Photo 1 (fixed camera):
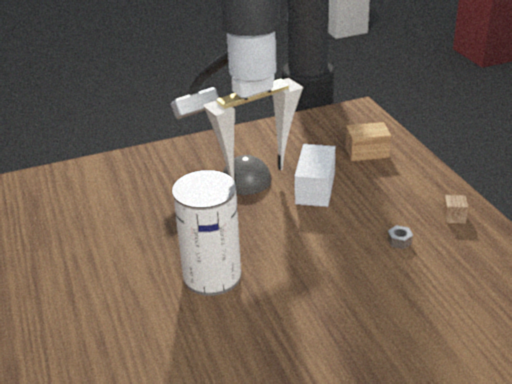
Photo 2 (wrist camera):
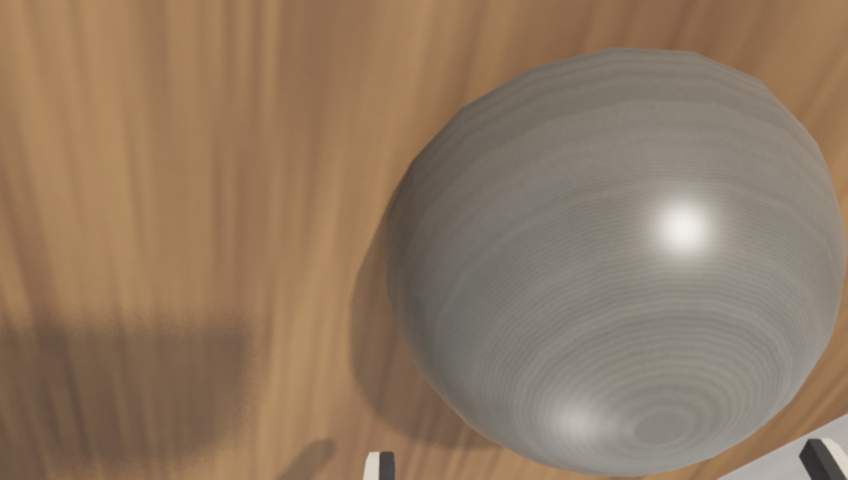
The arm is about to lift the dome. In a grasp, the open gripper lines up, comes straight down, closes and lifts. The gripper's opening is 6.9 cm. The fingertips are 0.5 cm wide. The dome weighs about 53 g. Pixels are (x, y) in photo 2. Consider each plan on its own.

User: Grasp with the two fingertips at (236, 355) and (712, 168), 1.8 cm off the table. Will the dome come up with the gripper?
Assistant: No.

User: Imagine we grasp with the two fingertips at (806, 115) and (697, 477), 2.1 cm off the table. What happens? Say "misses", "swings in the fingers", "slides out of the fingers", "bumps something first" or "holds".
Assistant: slides out of the fingers
